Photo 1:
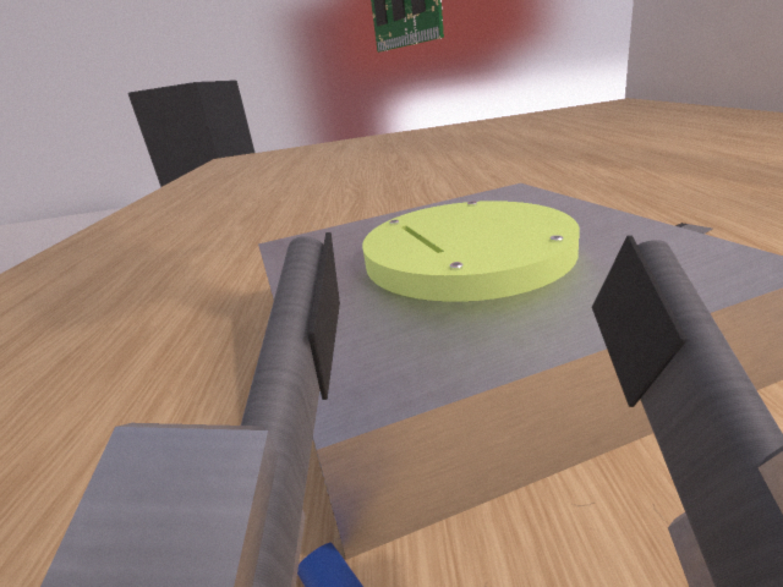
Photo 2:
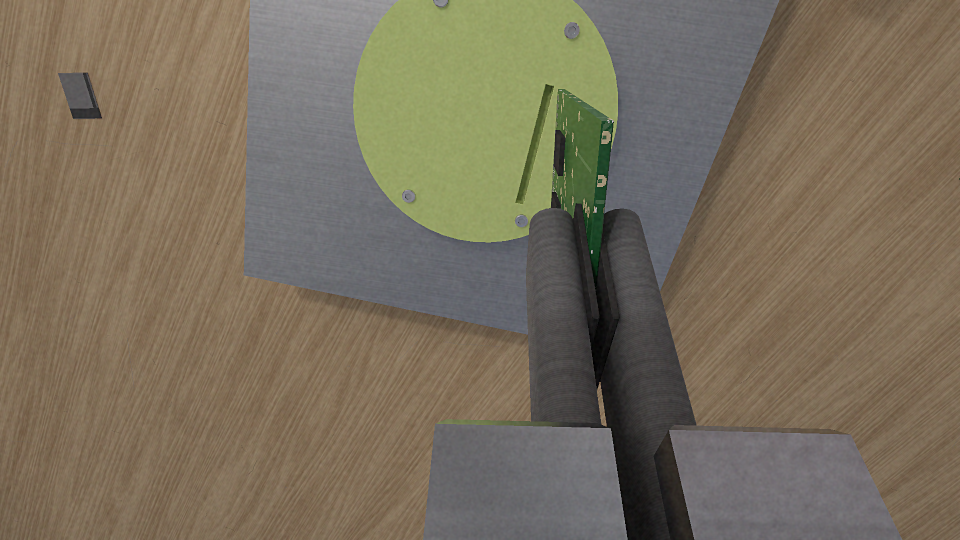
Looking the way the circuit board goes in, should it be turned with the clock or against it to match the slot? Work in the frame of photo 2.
With it
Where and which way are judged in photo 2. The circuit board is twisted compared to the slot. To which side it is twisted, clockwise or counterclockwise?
Counterclockwise
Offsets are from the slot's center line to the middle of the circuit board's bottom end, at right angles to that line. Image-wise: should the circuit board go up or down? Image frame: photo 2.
Down
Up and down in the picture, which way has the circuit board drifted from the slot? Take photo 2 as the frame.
Up
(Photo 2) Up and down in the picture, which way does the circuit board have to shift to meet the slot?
Down
